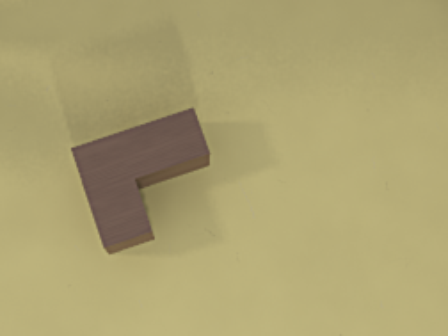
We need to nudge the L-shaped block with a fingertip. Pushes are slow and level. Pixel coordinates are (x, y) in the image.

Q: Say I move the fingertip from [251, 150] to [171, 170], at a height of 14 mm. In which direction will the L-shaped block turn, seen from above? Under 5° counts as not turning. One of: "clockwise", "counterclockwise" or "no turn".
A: no turn
